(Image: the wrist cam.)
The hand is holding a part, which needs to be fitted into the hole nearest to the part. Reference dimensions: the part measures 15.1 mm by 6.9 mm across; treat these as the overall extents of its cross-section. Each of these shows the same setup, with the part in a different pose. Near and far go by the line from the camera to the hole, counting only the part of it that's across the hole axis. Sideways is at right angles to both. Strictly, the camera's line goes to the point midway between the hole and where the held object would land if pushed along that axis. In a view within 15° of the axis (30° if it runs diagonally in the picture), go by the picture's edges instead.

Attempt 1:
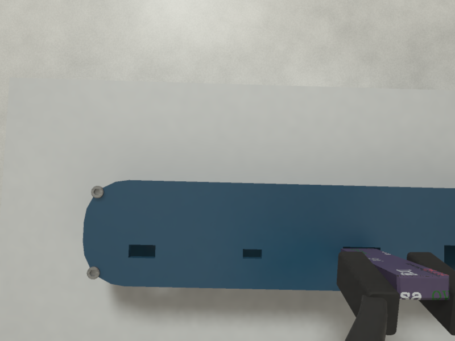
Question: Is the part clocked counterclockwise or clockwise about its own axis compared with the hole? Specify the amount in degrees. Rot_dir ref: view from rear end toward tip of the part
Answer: counterclockwise, 1 deg
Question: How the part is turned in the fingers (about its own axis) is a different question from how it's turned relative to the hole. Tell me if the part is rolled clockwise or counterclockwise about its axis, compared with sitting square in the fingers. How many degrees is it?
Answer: 0 deg
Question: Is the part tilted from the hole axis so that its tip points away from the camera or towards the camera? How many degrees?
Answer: 0 deg
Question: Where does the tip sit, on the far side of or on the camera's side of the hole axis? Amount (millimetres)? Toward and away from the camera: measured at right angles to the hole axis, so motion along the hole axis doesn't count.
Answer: camera's side, 2 mm
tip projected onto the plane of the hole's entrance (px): (357, 256)
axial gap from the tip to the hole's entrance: 0 mm

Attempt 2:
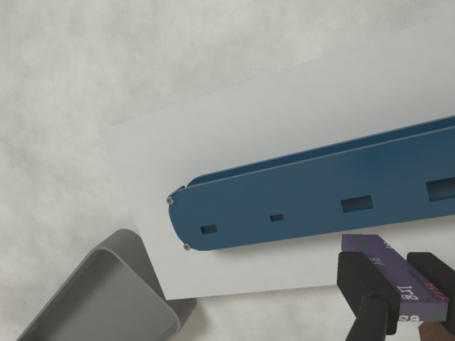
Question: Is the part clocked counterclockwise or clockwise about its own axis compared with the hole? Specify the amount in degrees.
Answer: clockwise, 18 deg
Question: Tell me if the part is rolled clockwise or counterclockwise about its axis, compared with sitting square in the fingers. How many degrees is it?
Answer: 0 deg
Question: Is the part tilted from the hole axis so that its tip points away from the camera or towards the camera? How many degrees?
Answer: away, 8 deg
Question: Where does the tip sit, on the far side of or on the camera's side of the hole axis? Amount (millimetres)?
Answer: camera's side, 4 mm
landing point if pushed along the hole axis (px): (360, 197)
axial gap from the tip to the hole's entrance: 51 mm

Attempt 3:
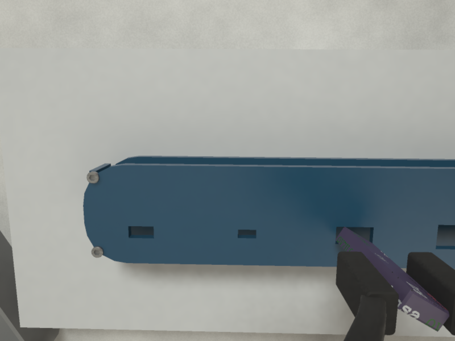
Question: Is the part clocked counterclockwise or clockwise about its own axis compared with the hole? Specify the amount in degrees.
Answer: clockwise, 31 deg
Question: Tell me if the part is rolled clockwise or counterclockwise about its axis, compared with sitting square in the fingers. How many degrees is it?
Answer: clockwise, 31 deg
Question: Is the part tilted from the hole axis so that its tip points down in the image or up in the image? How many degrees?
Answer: 0 deg
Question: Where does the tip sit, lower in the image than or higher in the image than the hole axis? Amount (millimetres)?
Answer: lower, 1 mm
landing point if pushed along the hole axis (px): (350, 237)
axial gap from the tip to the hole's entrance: 4 mm
